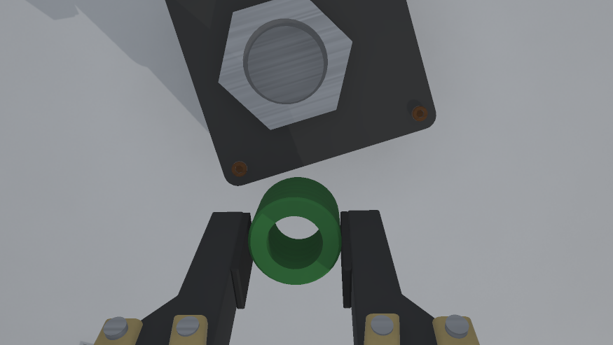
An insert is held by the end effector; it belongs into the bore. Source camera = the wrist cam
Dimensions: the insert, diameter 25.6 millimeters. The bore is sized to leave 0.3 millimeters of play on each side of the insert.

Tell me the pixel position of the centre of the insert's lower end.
[298, 216]

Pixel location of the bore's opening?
[285, 61]

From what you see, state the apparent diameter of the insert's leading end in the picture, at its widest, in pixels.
81

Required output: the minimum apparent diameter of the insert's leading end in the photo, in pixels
76

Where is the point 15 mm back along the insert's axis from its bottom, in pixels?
[295, 235]

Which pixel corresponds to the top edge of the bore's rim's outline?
[285, 18]

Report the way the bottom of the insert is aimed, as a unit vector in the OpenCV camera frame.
[0.02, -0.20, 0.98]

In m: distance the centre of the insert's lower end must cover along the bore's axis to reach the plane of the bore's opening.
Unclear from nearly end-on: probably 0.0000 to 0.0060 m. A side view would settle it.

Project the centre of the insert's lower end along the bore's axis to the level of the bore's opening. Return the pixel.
[298, 213]

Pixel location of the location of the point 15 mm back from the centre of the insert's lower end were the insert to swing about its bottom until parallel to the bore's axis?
[299, 231]

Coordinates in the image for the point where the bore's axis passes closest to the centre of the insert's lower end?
[285, 61]

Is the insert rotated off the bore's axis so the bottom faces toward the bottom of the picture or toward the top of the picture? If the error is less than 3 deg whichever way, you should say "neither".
Up

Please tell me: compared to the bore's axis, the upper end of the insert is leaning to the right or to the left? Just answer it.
Left

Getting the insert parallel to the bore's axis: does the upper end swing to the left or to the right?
Right

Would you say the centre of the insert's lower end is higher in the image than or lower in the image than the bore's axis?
Lower

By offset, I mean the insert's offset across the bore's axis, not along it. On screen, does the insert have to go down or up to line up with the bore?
Up
